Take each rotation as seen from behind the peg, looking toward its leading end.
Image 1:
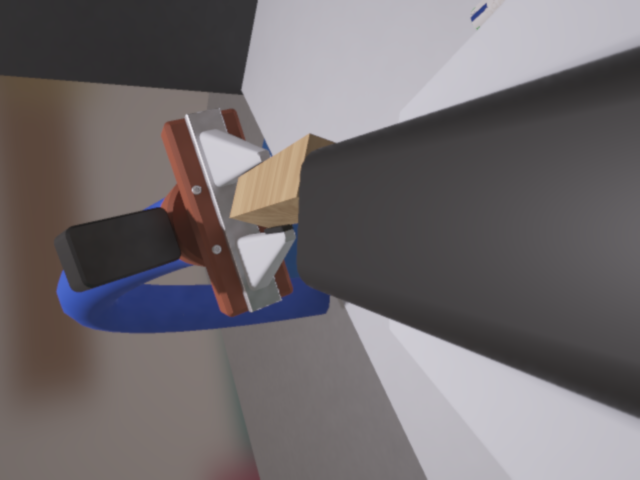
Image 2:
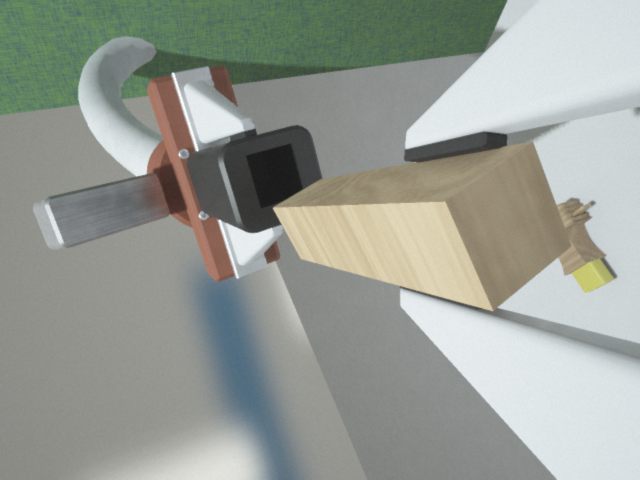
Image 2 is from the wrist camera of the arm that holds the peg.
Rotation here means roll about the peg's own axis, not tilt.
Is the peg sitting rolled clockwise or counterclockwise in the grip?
counterclockwise
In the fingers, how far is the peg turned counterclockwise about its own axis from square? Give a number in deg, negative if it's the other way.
31
